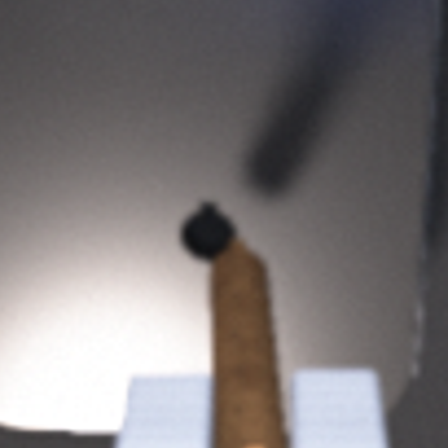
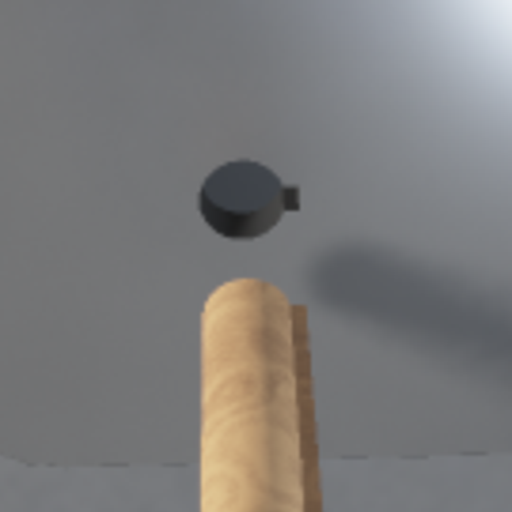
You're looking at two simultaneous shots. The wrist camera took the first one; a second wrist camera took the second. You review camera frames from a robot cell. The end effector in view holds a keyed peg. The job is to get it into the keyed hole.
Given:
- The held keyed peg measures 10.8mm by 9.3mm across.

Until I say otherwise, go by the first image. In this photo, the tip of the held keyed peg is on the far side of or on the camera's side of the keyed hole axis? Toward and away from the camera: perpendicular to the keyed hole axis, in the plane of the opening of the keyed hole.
camera's side
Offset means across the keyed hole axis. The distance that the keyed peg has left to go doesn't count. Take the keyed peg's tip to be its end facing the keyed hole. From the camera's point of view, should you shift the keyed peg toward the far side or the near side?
The far side
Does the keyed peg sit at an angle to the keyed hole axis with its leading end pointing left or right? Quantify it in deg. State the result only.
left, 6.0°
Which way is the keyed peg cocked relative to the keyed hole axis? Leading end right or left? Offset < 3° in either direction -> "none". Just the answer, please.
left
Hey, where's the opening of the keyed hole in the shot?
[208, 236]
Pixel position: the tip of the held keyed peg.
[238, 275]
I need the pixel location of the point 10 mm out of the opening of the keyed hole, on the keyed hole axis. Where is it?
[202, 260]
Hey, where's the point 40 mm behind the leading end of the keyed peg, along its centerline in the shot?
[247, 407]
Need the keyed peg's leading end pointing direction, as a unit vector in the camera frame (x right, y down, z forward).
[-0.04, -0.50, 0.86]
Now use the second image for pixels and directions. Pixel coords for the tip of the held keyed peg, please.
[247, 315]
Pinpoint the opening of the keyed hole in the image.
[242, 200]
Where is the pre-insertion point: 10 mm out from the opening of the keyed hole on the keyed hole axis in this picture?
[243, 238]
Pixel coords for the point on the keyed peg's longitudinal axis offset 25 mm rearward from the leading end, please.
[251, 468]
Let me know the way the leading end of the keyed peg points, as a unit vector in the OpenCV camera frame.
[0.01, -0.60, 0.80]
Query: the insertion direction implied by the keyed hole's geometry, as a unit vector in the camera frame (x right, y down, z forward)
[0.02, -0.51, 0.86]
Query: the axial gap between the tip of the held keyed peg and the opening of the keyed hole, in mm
15.7 mm
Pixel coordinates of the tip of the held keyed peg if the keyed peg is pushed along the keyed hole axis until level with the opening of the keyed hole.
[246, 250]
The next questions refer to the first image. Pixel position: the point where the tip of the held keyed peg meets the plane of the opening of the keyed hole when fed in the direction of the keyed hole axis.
[246, 236]
